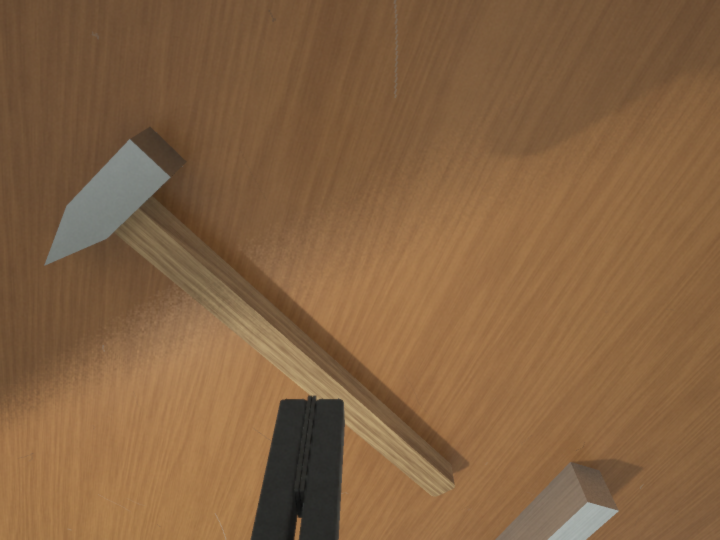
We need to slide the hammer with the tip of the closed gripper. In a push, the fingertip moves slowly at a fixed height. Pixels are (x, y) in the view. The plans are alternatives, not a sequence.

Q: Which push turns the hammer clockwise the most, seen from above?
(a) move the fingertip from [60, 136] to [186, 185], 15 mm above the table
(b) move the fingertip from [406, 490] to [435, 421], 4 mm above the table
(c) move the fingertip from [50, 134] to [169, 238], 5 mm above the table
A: (a)
